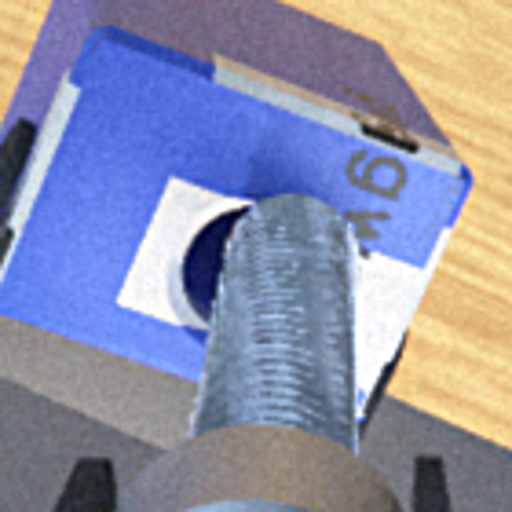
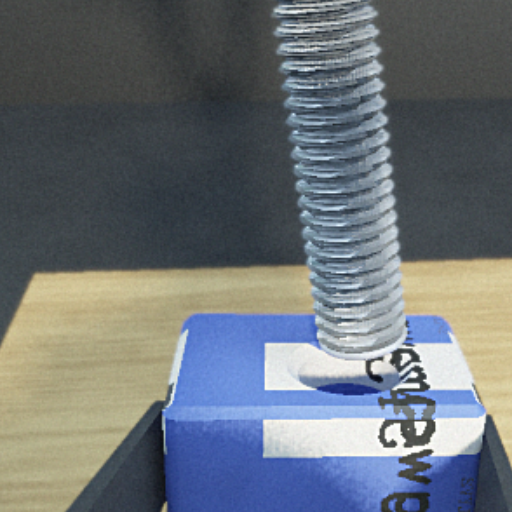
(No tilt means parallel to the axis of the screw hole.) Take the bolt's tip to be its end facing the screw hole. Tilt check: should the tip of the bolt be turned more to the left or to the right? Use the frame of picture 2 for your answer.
left
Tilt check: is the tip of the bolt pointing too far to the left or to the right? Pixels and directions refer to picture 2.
right
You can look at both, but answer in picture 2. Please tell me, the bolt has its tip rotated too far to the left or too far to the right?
Too far to the right.
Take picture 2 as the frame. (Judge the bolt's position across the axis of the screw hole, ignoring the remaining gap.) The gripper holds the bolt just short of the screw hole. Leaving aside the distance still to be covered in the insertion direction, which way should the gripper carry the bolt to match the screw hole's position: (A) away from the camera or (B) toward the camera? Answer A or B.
B
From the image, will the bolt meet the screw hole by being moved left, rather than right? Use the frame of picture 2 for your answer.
Yes
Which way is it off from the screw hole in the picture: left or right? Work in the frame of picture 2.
Right
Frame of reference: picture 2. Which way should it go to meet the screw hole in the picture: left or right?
Left
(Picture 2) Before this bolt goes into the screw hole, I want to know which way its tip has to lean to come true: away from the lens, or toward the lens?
Toward the lens
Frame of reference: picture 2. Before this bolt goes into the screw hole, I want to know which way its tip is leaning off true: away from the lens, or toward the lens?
Away from the lens
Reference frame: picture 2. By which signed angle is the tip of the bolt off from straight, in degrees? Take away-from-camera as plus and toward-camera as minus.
+3°
